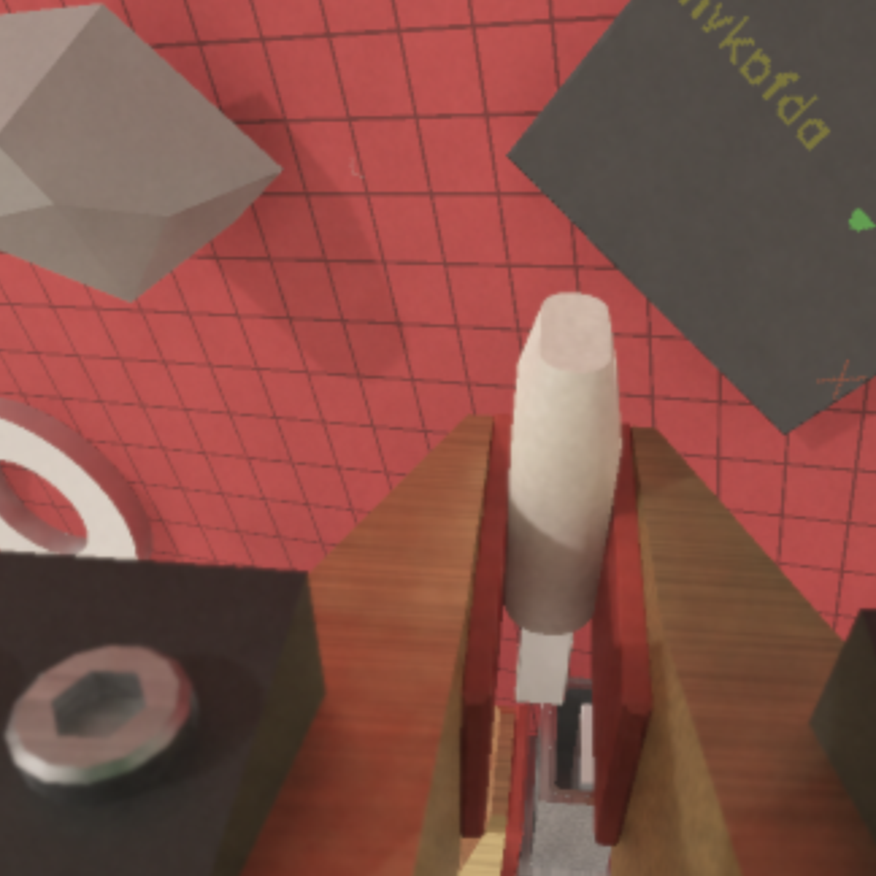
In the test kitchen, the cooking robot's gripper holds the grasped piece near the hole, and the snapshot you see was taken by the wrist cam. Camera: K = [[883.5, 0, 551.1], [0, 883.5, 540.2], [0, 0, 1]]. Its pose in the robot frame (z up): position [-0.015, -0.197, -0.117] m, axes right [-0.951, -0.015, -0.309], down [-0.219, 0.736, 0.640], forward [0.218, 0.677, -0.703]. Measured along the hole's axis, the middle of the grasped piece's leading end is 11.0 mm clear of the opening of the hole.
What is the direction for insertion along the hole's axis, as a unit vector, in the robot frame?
[0.06, 1.00, 0.02]
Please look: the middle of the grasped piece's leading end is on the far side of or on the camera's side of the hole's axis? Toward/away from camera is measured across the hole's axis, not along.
Far side
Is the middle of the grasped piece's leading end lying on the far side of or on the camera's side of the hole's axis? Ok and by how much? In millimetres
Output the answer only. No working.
Far side, 1.3 mm
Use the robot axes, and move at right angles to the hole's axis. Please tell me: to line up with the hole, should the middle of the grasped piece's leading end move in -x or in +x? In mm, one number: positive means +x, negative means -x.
-5.1
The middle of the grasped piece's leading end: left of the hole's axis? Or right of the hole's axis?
Left
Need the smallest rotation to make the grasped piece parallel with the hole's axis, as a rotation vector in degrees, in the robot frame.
[3, 0, 1]
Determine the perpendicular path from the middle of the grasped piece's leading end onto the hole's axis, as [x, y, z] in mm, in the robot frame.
[-5.1, 0.3, 0.3]
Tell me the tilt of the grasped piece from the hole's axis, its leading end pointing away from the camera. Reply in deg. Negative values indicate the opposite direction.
3
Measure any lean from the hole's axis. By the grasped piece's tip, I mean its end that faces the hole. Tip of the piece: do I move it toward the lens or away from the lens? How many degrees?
Toward the lens, 3°
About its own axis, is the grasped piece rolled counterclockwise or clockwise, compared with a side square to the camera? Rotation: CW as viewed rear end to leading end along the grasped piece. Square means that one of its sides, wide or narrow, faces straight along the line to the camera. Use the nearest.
Counterclockwise
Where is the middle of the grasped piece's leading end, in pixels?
x=541, y=651
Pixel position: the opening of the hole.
x=580, y=737
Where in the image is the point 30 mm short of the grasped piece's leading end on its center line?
x=568, y=396
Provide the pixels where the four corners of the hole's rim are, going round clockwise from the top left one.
x=557, y=687, x=603, y=690, x=605, y=792, x=554, y=788
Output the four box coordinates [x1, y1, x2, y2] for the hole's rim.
[554, 687, 605, 792]
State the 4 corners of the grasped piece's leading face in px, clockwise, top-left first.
x=521, y=602, x=565, y=605, x=563, y=705, x=514, y=702
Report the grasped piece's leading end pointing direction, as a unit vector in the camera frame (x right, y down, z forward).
[-0.07, 0.70, 0.71]
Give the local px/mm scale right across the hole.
9.7
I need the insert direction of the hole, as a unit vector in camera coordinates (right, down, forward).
[-0.08, 0.73, 0.67]
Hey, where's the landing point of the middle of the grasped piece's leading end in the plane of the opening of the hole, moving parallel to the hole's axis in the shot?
x=534, y=720
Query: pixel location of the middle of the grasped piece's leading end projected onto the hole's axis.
x=591, y=669
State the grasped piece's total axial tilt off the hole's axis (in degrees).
3 degrees
